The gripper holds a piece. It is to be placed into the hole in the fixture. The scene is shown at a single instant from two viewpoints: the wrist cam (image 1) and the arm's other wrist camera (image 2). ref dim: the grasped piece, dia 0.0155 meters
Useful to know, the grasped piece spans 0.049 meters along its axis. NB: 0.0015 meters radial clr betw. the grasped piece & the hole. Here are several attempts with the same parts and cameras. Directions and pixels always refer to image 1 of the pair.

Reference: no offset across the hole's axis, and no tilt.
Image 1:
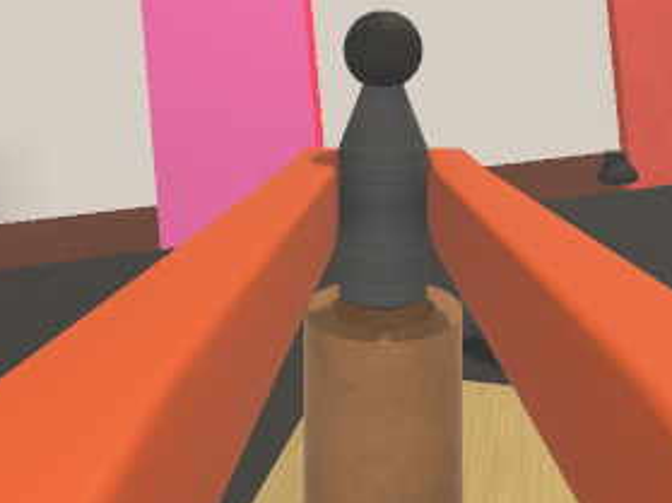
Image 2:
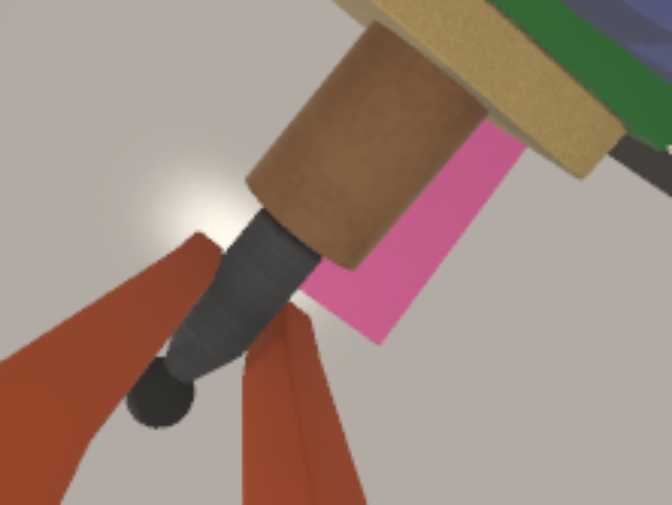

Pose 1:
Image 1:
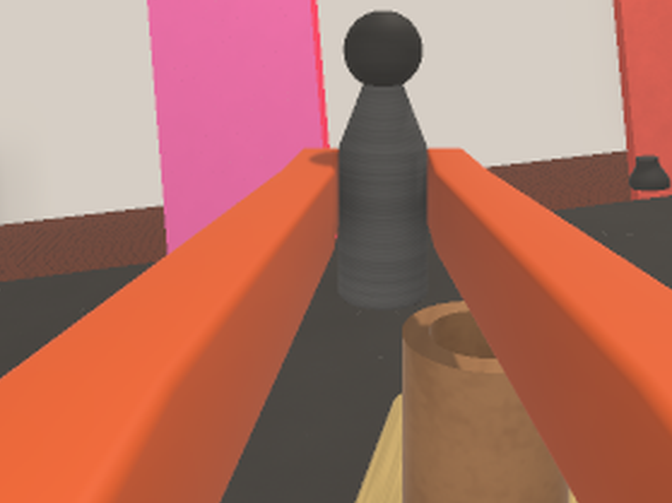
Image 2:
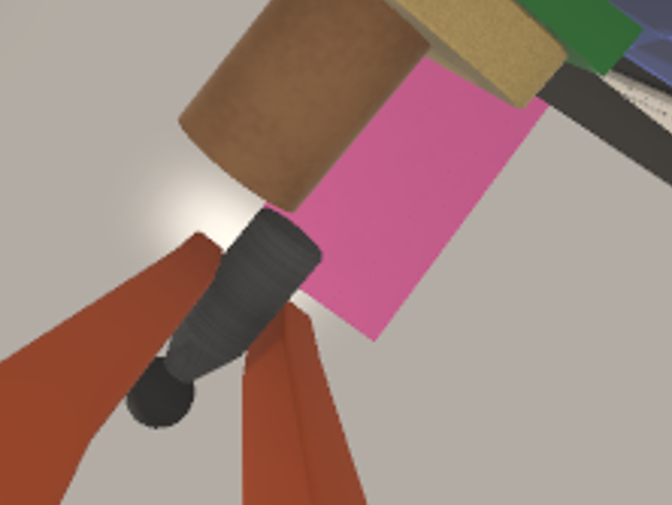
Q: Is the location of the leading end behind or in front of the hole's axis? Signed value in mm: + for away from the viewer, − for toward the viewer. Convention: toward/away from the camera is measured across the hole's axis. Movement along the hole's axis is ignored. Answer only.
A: +4
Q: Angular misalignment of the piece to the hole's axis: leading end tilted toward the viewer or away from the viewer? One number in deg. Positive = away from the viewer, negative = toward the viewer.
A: 0
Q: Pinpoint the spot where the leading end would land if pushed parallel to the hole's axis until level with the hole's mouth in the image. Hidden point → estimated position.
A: [383, 320]
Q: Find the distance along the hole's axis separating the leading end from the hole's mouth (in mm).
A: 5

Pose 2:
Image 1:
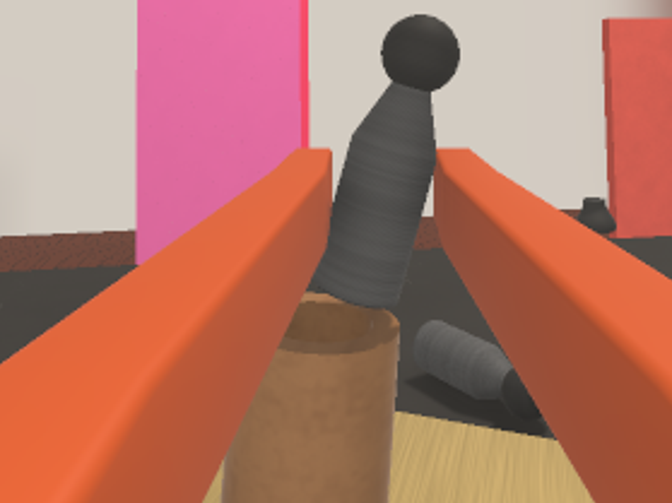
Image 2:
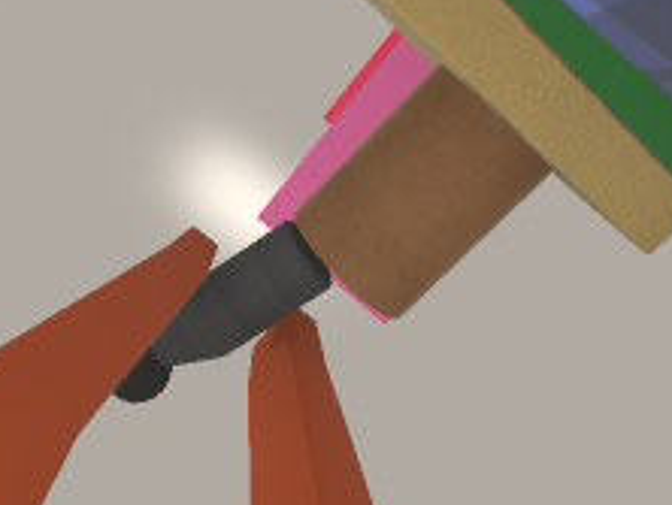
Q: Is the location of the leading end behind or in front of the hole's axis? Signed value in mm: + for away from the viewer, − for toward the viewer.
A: +4
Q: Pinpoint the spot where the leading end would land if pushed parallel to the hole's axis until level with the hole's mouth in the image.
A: [352, 314]
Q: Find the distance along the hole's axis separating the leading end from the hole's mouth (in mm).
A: 4

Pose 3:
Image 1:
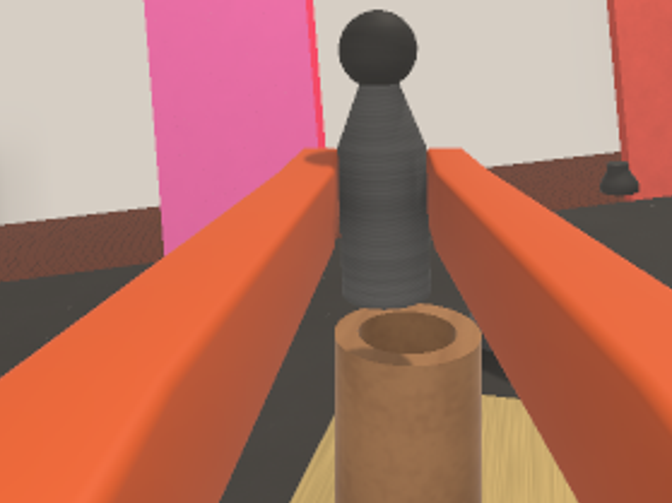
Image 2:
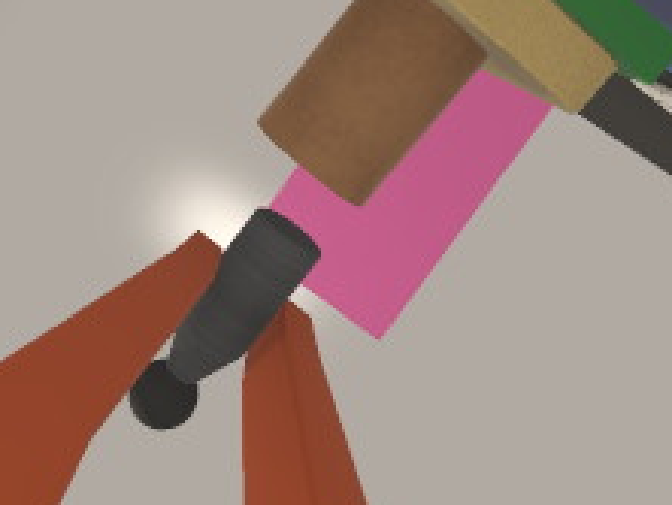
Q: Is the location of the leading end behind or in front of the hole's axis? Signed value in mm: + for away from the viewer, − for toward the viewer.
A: -11
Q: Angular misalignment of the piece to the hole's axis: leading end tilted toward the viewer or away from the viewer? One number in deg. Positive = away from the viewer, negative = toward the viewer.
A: -1
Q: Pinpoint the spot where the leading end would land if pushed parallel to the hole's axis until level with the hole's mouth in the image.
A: [386, 358]
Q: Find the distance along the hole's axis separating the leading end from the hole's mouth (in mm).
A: 11
